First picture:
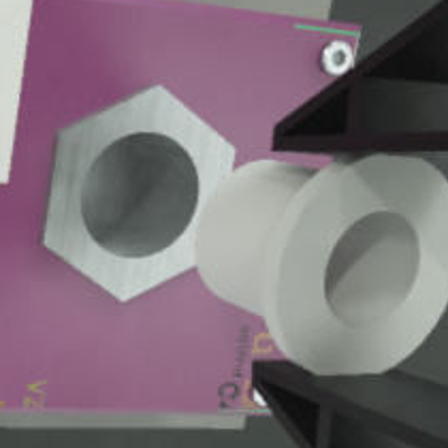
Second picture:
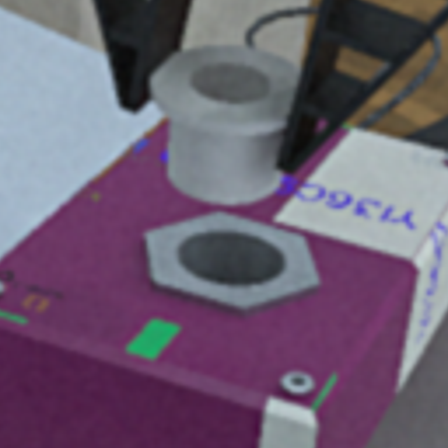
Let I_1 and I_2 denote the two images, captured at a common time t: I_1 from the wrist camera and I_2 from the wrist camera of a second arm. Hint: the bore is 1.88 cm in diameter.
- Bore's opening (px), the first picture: (140, 196)
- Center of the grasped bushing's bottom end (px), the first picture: (256, 233)
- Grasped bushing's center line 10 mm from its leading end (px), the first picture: (321, 253)
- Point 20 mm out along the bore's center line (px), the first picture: (223, 226)
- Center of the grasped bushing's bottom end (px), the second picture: (224, 172)
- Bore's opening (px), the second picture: (231, 257)
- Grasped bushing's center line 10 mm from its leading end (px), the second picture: (228, 119)
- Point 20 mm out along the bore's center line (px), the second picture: (243, 153)
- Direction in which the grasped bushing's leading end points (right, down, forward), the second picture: [-0.07, 0.80, 0.60]
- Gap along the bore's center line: 18.7 mm
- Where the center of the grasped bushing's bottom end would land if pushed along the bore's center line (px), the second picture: (214, 271)
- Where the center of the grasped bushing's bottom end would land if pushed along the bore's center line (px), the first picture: (175, 203)

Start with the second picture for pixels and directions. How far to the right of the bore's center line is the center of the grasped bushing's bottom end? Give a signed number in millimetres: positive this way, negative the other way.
-2.6

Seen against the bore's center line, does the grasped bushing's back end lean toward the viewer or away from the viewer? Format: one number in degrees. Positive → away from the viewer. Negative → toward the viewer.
-6

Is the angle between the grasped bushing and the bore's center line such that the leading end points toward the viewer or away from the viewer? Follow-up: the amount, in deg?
6° away

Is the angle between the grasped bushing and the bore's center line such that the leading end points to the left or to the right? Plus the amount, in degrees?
2° right

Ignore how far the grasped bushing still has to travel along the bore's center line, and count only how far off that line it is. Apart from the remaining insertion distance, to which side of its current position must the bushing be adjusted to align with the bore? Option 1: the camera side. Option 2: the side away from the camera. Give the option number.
2
